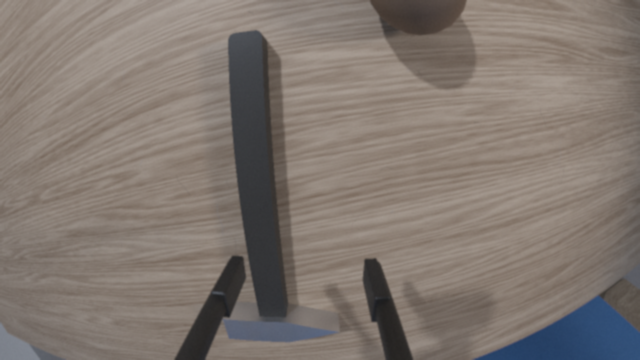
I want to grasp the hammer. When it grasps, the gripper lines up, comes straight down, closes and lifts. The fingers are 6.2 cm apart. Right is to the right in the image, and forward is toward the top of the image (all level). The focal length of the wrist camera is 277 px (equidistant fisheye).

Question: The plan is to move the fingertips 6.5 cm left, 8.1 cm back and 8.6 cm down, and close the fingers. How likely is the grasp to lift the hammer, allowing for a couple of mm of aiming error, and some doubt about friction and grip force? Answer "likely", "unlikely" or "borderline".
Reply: unlikely

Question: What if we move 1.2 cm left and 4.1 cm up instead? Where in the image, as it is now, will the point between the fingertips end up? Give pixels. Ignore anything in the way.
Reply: (267, 323)

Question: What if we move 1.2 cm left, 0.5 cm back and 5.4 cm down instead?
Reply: (291, 233)

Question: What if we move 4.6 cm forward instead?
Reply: (301, 185)

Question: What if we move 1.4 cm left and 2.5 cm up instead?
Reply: (269, 298)

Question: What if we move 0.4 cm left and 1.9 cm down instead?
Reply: (298, 252)

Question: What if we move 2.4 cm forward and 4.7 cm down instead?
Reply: (307, 197)
